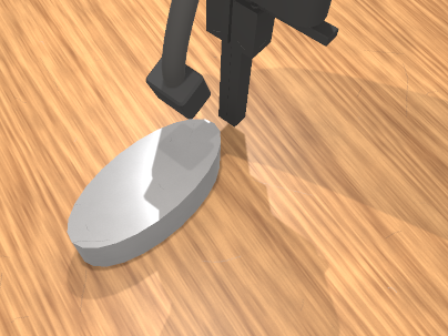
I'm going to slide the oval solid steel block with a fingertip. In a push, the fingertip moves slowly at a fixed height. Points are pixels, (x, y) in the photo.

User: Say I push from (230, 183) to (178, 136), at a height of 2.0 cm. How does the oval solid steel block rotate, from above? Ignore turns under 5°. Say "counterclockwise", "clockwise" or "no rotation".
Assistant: counterclockwise
